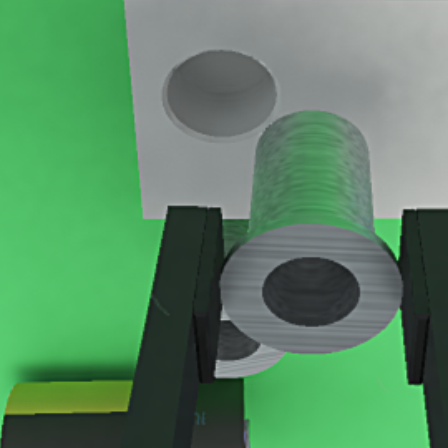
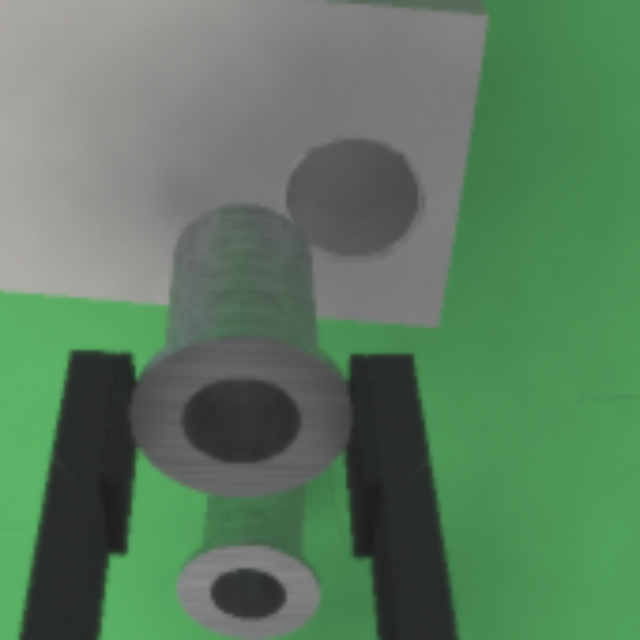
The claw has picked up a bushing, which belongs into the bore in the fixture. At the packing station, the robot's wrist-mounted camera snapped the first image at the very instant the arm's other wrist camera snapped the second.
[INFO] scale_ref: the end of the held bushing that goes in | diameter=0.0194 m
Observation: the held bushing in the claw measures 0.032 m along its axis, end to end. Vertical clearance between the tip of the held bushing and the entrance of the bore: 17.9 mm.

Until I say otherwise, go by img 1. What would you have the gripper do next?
Tilt the bushing's rear end 4° right and 4° to the far side, pivoting on its tip. Move the bushing 15.6 mm left and 0.6 mm to the far side. Then guide it straight in.
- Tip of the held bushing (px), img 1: (312, 157)
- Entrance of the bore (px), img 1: (222, 98)
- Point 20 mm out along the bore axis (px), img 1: (220, 171)
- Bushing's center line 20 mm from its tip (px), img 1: (311, 236)
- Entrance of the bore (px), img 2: (352, 202)
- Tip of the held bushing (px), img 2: (242, 262)
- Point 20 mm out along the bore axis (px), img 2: (355, 271)
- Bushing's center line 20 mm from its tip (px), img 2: (241, 356)
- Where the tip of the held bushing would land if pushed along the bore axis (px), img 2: (250, 201)
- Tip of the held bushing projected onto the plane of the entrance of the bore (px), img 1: (306, 92)
